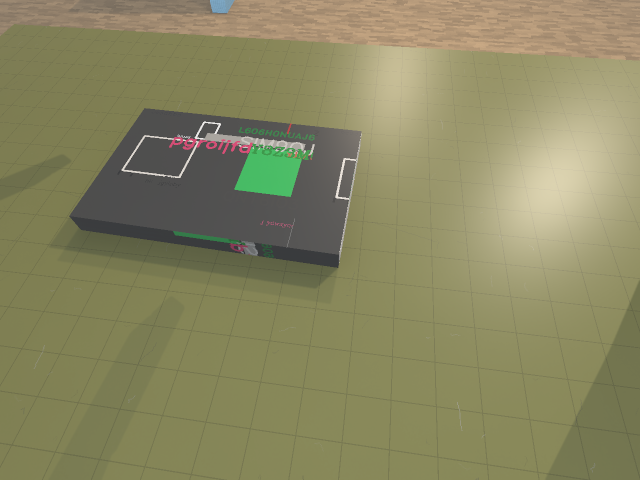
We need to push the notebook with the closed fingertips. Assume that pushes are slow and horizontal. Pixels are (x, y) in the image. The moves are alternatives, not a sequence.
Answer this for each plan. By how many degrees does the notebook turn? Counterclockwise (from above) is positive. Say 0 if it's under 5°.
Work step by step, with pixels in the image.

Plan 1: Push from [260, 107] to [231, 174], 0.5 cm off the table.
Center of mass: [229, 177]
The line of the push goes through the center of mass.
That leaves almost no lever to turn it.
Answer: 0

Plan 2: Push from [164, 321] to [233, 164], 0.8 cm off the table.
Center of mass: [229, 177]
The line of the push goes through the center of mass.
That leaves almost no lever to turn it.
Answer: 0

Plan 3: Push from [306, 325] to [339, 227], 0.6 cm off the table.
Center of mass: [229, 177]
Looking along the push, its line passes 6.8 cm right of the center of mass.
Pushing on the right turns it counterclockwise.
Answer: 15

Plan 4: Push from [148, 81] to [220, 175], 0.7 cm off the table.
Center of mass: [229, 177]
Looking along the push, its line passes 0.3 cm right of the center of mass.
The fingertip meets that side 45° from head-on, so it slides along it, and the force ends up right of the center of mass.
That turns it counterclockwise.
Answer: 24

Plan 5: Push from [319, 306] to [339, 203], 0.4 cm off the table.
Center of mass: [229, 177]
Looking along the push, its line passes 6.4 cm right of the center of mass.
Pushing on the right turns it counterclockwise.
Answer: 24
